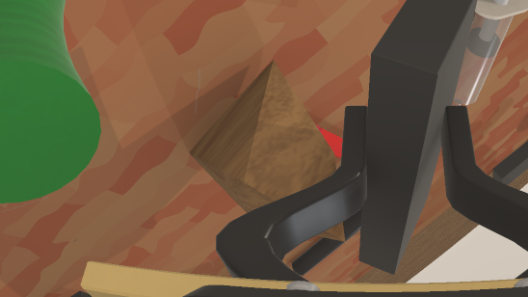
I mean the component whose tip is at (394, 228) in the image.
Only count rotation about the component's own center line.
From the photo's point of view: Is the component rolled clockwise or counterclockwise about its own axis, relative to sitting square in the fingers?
Clockwise
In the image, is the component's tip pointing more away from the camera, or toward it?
Away
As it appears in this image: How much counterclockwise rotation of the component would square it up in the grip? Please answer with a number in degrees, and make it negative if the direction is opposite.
+22
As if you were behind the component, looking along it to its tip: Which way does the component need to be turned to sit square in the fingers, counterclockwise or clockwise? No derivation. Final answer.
Counterclockwise
